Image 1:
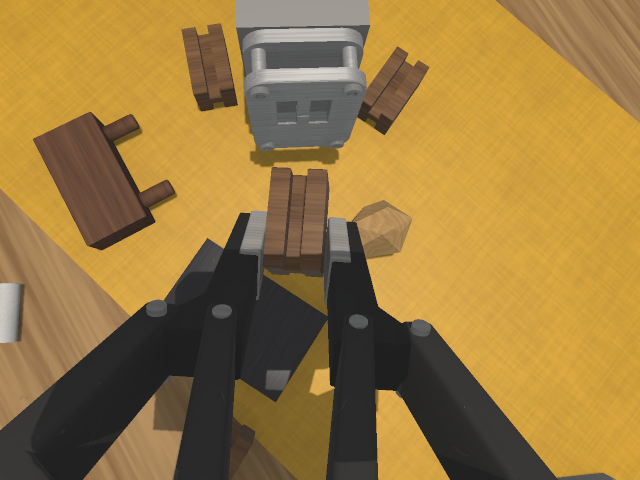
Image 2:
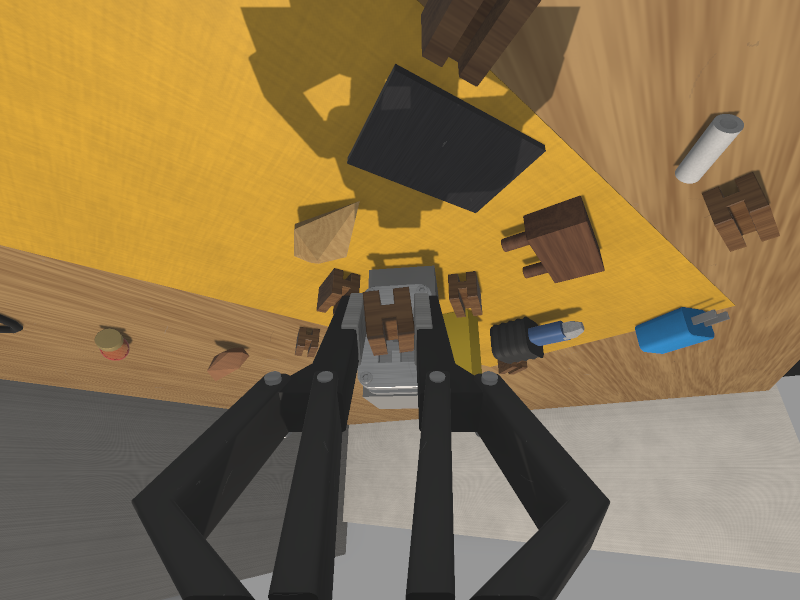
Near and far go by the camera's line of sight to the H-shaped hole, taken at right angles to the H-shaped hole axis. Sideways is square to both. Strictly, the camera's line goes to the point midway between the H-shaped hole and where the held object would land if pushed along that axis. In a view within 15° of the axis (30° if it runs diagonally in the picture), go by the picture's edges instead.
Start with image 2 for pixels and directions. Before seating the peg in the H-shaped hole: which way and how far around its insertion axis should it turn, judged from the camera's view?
clockwise 7°
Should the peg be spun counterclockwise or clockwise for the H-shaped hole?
Clockwise
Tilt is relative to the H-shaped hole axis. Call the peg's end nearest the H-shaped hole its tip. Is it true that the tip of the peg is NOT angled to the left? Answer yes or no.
no
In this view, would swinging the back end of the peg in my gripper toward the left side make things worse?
No
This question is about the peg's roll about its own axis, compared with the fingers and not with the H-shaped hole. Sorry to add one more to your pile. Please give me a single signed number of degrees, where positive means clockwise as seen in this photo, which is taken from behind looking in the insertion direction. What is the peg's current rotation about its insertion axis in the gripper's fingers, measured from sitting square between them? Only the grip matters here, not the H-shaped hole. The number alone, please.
-7
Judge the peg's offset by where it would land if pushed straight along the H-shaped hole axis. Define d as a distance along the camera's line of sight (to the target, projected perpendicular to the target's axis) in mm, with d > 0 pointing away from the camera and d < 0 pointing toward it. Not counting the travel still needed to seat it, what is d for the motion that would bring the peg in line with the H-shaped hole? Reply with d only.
4.0
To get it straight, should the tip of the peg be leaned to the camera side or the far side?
Lean it 7° to the camera side.
